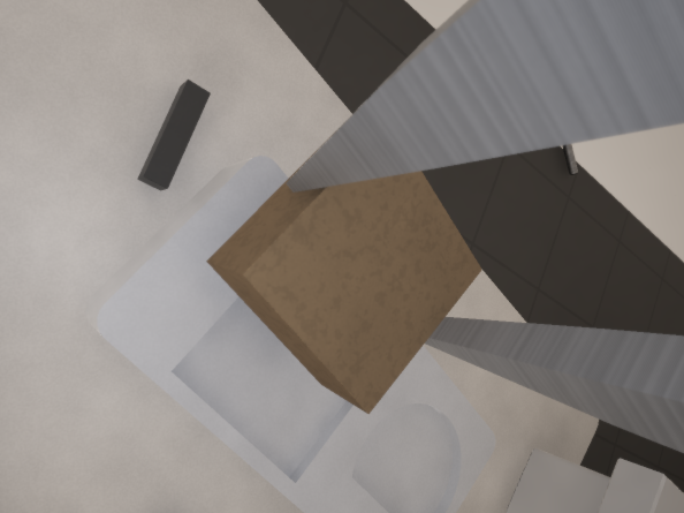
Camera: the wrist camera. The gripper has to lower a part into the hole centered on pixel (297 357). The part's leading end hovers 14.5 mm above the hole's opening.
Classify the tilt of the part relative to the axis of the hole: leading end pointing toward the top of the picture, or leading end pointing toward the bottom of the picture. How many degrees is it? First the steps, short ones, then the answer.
Leading end at (328, 260)
20 mm back along its center line: (368, 269)
If it were straight, that would be at (368, 263)
The difference has a component of 6.0 px toward the bottom of the picture
At about 3.69 px/mm, that's 6.0 / 3.69 = 1.6 mm
Its tail end leans asin(1.6 / 20) = 5° that way, so its leading end points toward the top of the picture
So: 5 deg up
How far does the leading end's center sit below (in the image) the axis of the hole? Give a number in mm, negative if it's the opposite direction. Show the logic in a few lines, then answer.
Leading end at (328, 260), hole at (297, 357)
Gap along the axis ≈ 14.5 mm
Pushed straight in, it lands at (304, 258)
Its miss has a component of 97.9 px toward the top of the picture
Scale that way ≈ 3.07 px/mm
Offset = 97.9 / 3.07 = 31.9 mm
So: -31.9
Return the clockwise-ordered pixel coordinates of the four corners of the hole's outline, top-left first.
(299, 230), (396, 346), (295, 483), (171, 371)
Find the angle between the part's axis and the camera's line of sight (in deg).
34
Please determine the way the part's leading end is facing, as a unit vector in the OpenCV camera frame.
[-0.49, -0.12, 0.87]
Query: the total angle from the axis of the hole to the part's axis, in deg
5
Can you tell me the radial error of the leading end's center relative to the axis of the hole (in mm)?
32.5
